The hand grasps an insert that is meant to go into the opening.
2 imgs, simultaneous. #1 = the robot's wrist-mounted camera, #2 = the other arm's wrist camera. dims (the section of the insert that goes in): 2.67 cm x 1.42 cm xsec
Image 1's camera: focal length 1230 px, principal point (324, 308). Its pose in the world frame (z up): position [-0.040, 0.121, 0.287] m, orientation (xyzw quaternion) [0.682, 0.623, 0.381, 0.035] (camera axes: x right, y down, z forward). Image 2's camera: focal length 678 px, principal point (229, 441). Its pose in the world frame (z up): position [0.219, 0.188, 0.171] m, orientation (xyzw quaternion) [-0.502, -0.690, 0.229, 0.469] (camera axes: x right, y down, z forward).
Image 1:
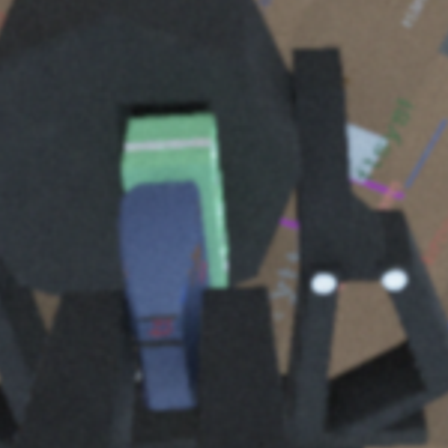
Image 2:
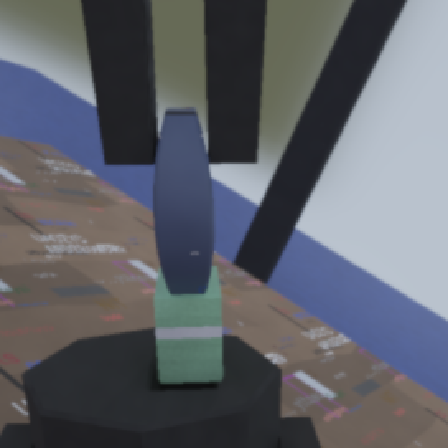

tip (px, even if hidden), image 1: (180, 181)
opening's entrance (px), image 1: (169, 175)
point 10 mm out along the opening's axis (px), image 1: (166, 203)
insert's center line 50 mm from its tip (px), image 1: (166, 348)
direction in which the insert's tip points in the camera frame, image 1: [-0.06, -0.57, 0.82]
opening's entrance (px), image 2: (183, 365)
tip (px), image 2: (191, 360)
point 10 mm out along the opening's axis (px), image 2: (181, 325)
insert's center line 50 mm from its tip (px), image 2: (181, 132)
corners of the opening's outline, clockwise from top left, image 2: (156, 346), (213, 344), (214, 387), (148, 389)
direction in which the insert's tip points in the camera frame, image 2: [0.01, 0.88, 0.48]
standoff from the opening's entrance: 1.4 mm
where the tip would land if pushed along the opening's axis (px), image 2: (191, 366)
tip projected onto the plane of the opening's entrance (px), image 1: (180, 178)
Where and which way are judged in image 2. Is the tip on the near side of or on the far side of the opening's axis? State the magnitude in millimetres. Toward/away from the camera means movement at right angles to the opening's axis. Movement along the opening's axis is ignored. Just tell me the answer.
near side, 0.7 mm
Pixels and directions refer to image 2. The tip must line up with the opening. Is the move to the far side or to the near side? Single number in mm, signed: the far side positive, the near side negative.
0.7
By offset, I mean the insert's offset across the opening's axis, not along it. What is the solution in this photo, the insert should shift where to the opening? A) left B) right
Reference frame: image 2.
A
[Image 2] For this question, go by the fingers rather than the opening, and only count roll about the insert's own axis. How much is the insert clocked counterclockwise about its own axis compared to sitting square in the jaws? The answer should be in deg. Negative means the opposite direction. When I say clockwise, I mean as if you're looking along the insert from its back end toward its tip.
2
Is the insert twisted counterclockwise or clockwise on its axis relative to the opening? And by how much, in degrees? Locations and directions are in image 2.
counterclockwise, 1 degree
